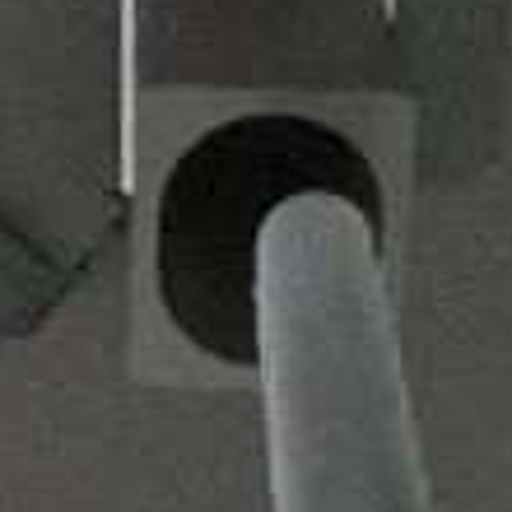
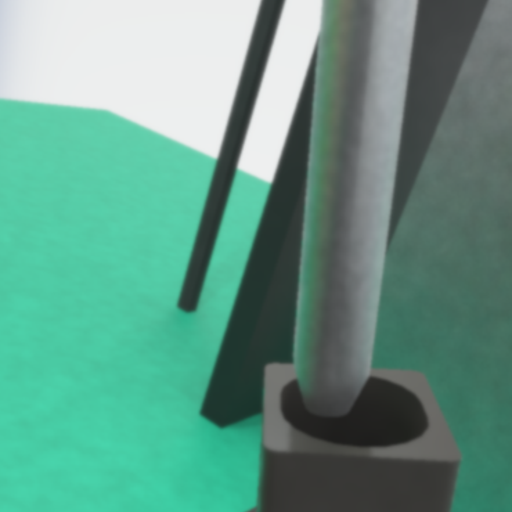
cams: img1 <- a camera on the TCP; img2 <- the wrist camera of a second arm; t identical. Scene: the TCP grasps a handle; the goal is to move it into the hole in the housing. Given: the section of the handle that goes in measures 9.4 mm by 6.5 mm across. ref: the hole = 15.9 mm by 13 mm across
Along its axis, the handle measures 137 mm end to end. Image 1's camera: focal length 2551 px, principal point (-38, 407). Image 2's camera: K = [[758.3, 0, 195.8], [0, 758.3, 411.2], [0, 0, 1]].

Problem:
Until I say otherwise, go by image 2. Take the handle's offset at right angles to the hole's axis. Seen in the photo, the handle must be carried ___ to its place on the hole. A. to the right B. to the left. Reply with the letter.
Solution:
A

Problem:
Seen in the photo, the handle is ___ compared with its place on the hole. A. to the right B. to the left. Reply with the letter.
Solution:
B
